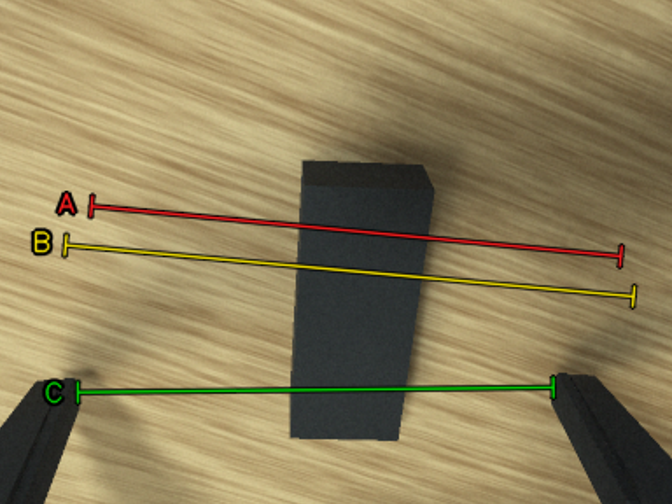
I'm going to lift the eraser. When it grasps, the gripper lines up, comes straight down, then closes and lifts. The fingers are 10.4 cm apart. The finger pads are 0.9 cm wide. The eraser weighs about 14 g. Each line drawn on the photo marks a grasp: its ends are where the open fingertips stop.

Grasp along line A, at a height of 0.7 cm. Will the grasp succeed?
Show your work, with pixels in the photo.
Open fingertips: (91, 206) and (620, 256)
Way in: clear.
The fingers overlap it by 0.6 cm from their tips.
Width at the pads: 2.3 cm
Once gripped, the pads press on it head-on.
Weight: about 14 g
Center of mass: (353, 308), 1.8 cm horizontally from the middle of where it's gripped
The pads can hold that.
Answer: Yes.
